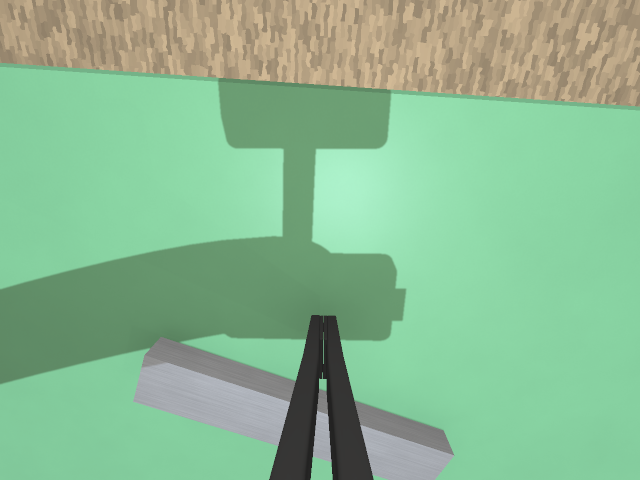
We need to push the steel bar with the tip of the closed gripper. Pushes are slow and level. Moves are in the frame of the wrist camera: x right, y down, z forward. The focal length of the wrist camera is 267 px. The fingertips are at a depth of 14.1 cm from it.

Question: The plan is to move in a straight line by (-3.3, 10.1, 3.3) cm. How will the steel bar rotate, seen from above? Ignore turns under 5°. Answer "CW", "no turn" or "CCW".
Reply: CCW

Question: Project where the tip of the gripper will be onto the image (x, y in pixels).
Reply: (272, 471)

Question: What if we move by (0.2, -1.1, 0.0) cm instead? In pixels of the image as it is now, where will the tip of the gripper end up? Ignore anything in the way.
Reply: (326, 314)

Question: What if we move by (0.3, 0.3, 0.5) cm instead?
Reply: (328, 336)
